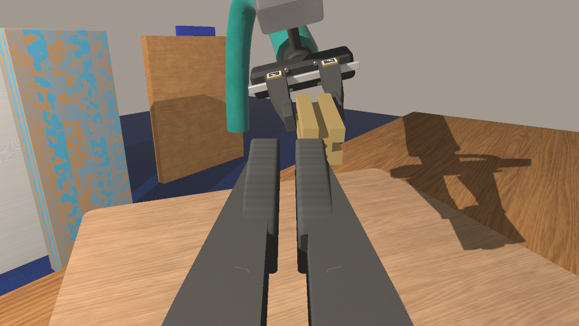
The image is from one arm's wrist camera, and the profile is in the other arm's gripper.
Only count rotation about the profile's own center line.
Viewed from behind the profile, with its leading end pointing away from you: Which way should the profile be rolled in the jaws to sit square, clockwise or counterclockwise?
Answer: Clockwise
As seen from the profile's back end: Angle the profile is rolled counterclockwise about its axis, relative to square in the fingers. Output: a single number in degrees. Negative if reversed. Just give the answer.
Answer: +13
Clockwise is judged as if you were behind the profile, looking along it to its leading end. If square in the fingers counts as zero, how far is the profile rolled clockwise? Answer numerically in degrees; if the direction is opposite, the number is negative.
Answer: -13
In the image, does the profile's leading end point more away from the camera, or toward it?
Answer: Toward
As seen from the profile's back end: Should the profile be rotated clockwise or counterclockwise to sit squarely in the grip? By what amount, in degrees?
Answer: Clockwise, 13°
